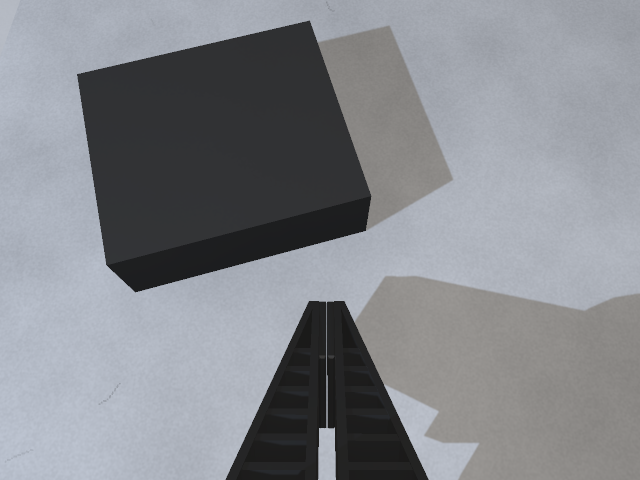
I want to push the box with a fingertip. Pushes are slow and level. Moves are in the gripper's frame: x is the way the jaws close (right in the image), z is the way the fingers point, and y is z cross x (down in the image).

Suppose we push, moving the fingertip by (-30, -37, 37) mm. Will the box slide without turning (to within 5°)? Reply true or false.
true

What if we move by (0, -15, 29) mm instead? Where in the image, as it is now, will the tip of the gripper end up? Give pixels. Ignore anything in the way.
(326, 226)

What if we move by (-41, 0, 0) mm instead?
(153, 334)
